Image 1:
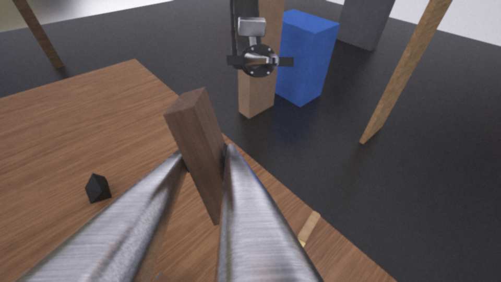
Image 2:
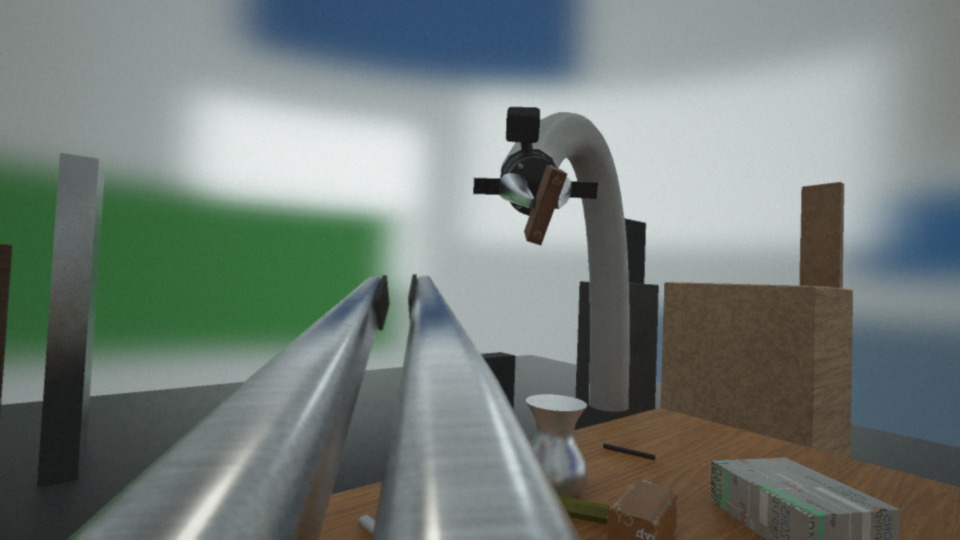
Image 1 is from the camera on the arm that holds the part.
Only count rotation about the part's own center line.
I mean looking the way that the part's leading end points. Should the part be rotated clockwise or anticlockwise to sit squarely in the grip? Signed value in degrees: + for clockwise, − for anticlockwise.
+15
